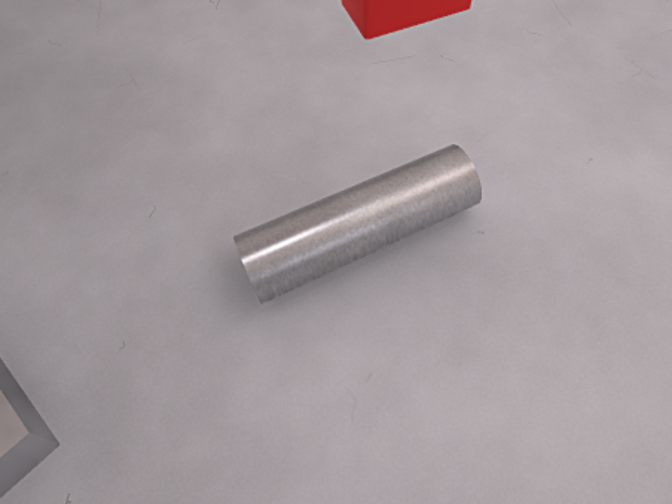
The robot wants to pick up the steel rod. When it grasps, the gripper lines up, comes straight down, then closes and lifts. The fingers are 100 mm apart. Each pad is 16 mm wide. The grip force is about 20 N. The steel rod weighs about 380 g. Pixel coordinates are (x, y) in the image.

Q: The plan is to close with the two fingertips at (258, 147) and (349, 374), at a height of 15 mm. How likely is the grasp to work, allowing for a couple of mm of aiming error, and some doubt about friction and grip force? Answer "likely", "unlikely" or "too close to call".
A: too close to call
